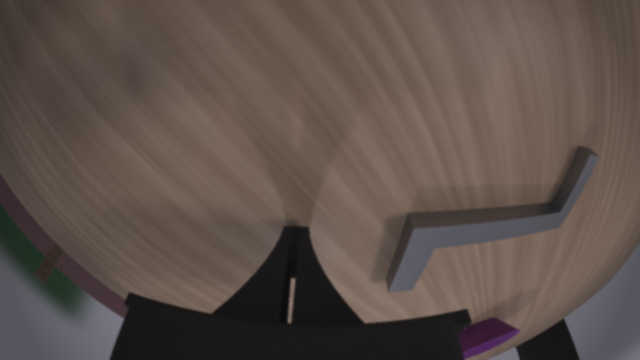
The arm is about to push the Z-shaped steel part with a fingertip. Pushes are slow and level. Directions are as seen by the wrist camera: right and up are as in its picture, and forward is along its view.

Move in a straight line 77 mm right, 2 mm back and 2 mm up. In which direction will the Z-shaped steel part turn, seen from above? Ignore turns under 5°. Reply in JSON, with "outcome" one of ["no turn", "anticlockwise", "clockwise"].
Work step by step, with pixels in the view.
The push goes from (297, 235) to (453, 226).
In the view, it goes mostly right.
The center of mass is at (505, 223).
The push's line passes through the center of mass.
Pushing right, through the center of mass, slides it with almost no turn.
Answer: {"outcome": "no turn"}

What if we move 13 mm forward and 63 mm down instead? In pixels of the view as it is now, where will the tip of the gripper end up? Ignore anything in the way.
(302, 331)
